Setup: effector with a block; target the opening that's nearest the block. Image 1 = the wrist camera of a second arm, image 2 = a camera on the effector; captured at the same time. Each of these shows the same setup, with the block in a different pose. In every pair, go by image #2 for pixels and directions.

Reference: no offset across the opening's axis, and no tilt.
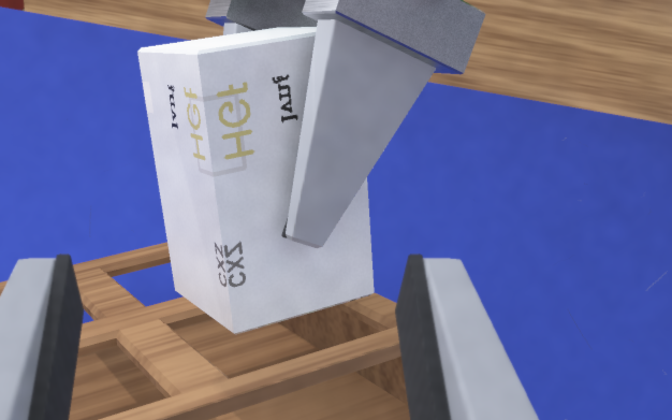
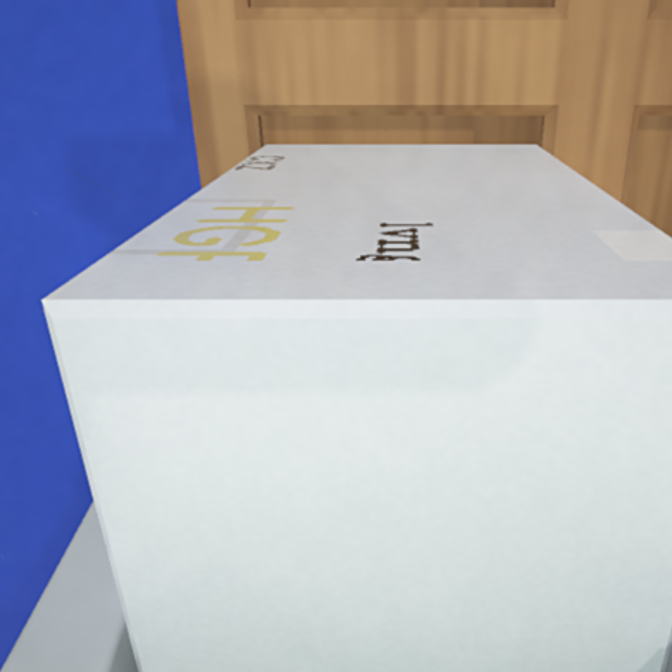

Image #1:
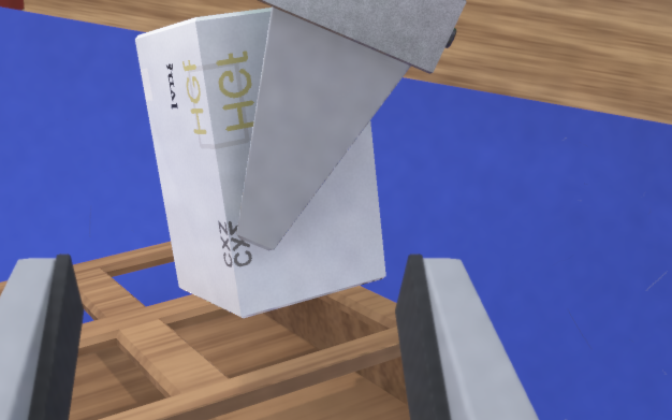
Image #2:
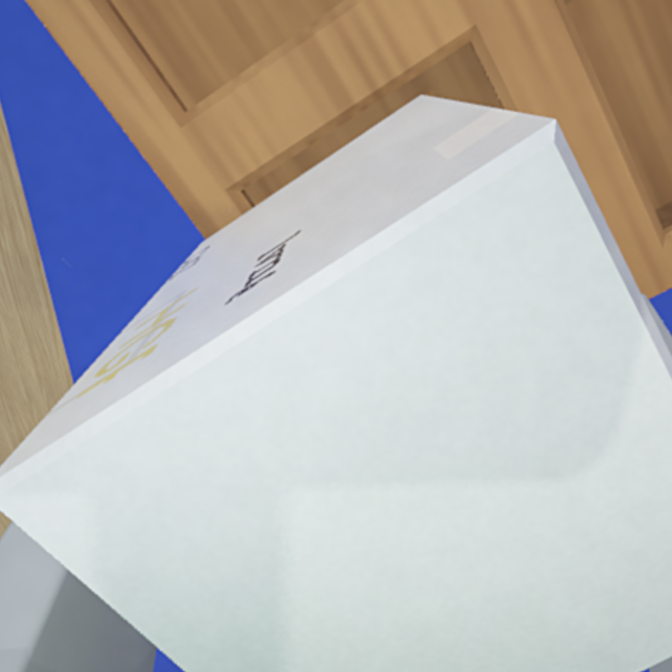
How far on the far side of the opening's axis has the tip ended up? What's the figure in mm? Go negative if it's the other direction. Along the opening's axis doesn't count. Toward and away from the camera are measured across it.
3.6

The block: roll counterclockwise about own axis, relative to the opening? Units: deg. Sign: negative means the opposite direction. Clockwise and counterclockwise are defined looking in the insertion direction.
1

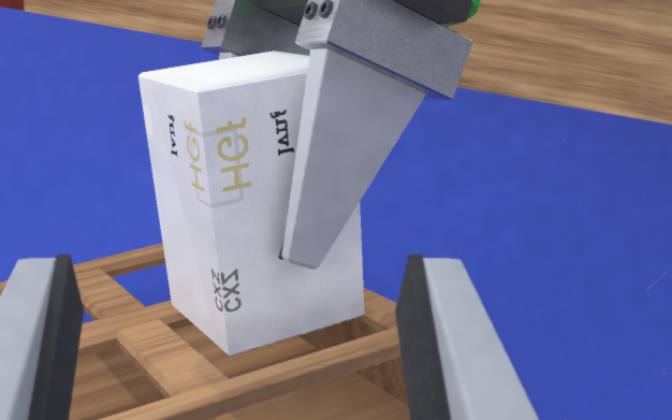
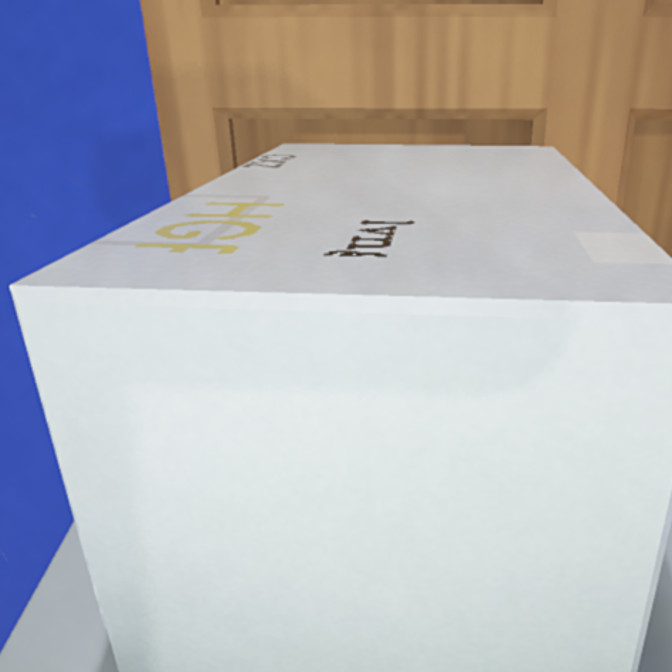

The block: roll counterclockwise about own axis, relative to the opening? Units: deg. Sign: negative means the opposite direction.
0

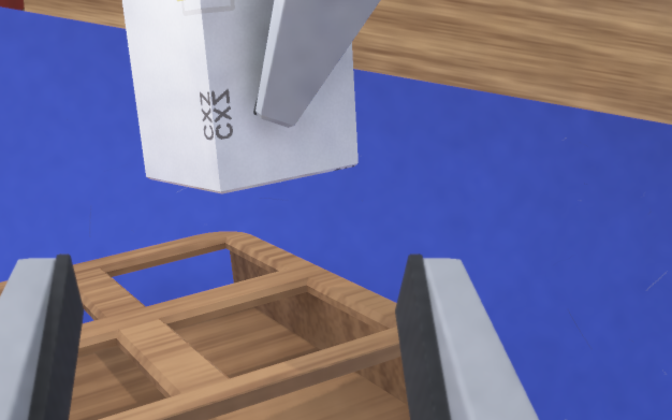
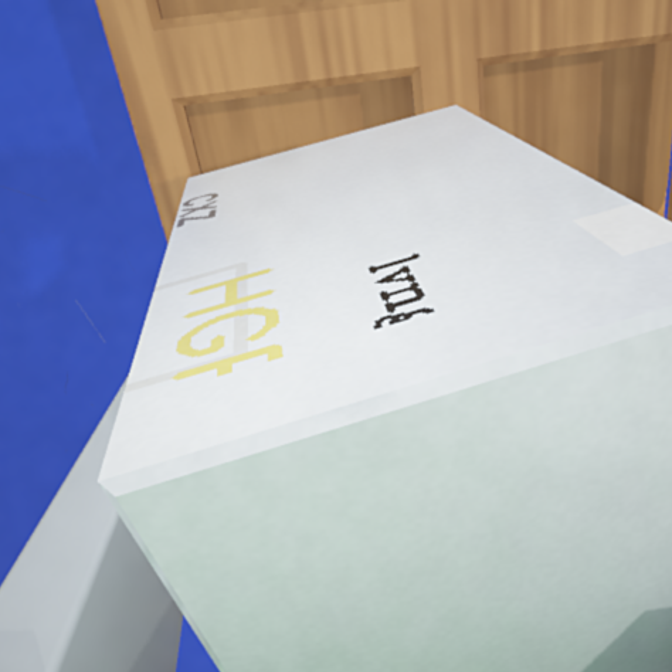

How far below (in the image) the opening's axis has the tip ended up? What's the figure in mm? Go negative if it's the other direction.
-1.0

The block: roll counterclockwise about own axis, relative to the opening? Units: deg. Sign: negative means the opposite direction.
7
